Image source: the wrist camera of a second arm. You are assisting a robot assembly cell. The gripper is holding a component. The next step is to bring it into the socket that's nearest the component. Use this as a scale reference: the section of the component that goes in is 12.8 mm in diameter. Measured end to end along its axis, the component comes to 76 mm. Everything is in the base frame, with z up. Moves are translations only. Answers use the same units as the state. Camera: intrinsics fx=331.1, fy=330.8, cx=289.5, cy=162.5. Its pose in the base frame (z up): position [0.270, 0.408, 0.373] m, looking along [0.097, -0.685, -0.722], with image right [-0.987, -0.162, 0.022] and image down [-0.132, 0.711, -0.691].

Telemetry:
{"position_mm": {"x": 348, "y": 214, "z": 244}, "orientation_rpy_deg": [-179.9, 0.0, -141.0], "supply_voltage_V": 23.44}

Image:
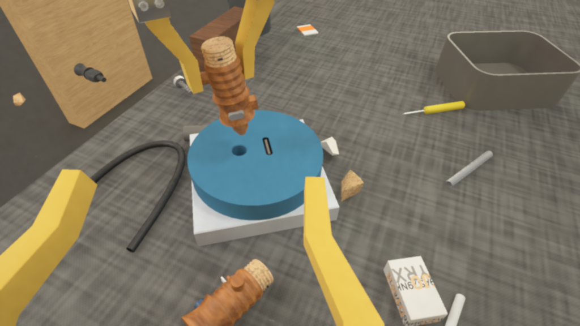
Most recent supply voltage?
23.44 V
